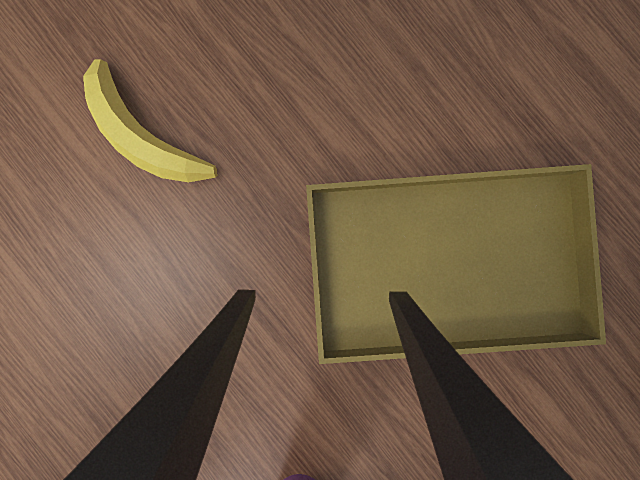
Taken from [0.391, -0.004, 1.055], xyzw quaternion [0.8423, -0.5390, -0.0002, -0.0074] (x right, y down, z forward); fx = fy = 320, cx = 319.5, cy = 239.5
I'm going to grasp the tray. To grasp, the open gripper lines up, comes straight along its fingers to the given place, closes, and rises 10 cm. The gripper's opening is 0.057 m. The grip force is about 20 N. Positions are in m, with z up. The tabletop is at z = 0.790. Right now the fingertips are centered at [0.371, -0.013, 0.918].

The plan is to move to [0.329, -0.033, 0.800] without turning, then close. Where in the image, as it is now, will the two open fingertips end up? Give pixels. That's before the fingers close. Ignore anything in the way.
[287, 329] and [359, 330]

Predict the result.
It's held firmly, and lifts cleanly.

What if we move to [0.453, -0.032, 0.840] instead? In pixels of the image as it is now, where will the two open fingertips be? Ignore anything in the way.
[356, 177] and [441, 177]

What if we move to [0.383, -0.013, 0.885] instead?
[278, 263] and [385, 264]

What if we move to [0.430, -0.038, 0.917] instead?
[365, 194] and [497, 195]

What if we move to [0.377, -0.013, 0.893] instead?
[271, 275] and [384, 276]

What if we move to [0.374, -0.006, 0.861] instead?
[266, 269] and [360, 270]

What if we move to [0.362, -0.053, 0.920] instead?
[331, 354] and [468, 356]

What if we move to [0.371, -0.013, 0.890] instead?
[267, 284] and [377, 286]

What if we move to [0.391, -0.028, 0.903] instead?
[308, 264] and [429, 265]
